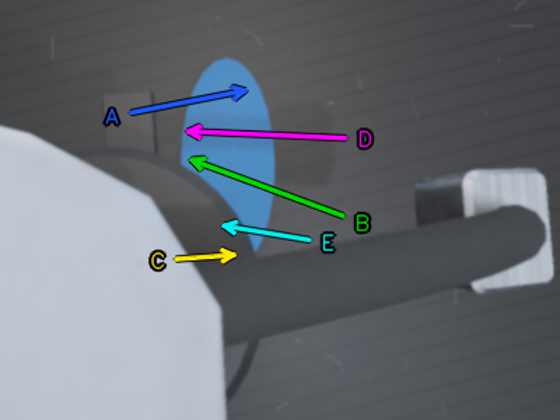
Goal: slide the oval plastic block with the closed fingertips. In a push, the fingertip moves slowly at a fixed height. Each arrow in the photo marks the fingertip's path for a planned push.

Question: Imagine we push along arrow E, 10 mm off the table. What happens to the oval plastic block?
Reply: It slides, and turns clockwise by about 20° (seen from above).
